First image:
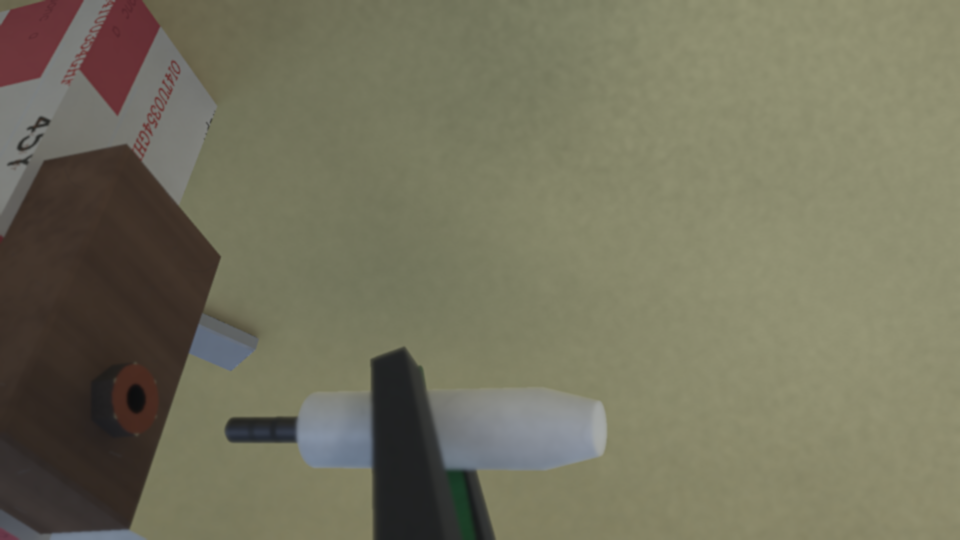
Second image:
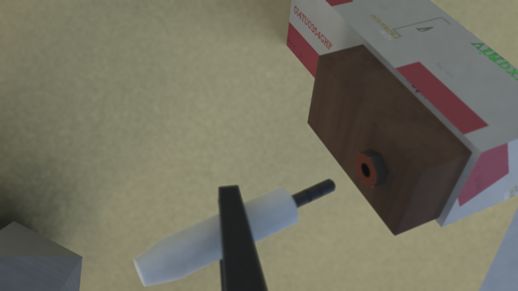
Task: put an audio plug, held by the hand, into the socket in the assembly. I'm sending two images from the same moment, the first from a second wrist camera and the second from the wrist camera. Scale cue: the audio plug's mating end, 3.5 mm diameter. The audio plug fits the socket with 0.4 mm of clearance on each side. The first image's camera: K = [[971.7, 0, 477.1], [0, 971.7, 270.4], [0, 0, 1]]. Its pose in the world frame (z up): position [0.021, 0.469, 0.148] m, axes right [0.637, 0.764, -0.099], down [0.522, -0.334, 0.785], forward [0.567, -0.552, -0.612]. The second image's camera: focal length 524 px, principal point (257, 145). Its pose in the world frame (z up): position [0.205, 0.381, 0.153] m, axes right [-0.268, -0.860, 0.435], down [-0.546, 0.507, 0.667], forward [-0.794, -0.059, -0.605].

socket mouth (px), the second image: (365, 170)
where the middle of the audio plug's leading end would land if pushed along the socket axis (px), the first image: (146, 437)

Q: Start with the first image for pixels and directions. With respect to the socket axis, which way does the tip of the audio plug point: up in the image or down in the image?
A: up

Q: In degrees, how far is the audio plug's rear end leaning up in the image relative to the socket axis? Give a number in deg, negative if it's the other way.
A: -4
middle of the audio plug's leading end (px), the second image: (332, 184)

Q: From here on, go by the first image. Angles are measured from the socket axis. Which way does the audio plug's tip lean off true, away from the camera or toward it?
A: Away

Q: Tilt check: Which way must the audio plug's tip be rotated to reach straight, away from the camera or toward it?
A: The tip must be rotated 3° toward the camera.
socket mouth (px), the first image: (136, 398)

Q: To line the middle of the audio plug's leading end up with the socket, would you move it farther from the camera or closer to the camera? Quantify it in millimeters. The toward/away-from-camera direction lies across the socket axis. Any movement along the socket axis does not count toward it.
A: closer, 2 mm

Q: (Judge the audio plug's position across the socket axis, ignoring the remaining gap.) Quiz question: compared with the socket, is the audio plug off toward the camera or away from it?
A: Away from it
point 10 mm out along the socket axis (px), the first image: (195, 392)
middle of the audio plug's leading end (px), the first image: (229, 429)

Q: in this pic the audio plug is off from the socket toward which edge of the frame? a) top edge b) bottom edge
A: b

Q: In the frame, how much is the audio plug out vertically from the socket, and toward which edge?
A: 6 mm, toward the bottom edge
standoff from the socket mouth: 14 mm
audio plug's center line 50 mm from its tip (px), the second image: (151, 267)
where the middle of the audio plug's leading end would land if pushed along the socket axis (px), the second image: (376, 168)
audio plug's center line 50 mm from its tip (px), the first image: (577, 428)
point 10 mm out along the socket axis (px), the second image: (335, 181)
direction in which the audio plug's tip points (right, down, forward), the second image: [0.86, -0.34, 0.38]
